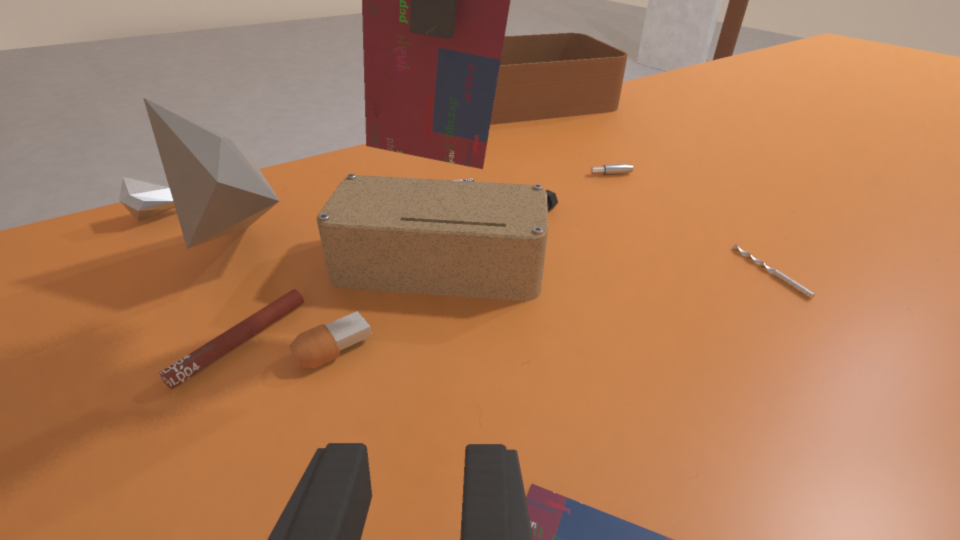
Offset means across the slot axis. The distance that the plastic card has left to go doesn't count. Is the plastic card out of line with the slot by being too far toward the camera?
Yes
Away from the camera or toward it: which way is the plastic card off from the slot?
toward
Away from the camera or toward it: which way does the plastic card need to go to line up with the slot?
away
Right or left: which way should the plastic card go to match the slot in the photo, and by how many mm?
Right, 13 mm
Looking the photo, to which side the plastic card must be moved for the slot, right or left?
Right
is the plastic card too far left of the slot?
yes
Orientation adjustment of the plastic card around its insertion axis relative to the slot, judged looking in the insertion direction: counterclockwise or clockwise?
counterclockwise
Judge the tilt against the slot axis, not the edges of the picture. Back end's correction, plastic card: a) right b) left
b
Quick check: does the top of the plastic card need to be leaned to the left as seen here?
Yes.
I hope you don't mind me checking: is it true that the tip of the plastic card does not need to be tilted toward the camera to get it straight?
No
